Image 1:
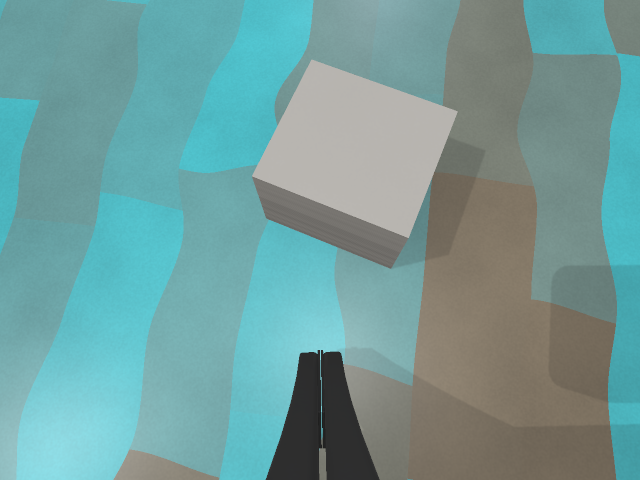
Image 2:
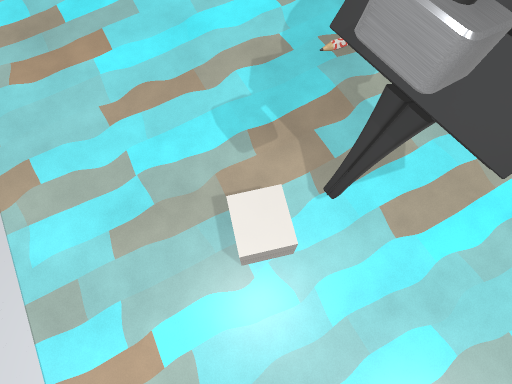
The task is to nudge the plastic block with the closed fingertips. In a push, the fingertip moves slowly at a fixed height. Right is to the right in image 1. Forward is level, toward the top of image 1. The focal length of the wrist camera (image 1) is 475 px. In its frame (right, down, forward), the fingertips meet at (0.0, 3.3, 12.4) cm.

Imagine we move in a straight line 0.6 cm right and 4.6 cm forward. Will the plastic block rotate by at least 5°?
No

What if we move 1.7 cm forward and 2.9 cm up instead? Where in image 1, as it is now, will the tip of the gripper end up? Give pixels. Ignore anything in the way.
(320, 278)

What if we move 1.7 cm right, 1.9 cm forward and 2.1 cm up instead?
(393, 276)

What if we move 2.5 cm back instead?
(320, 470)
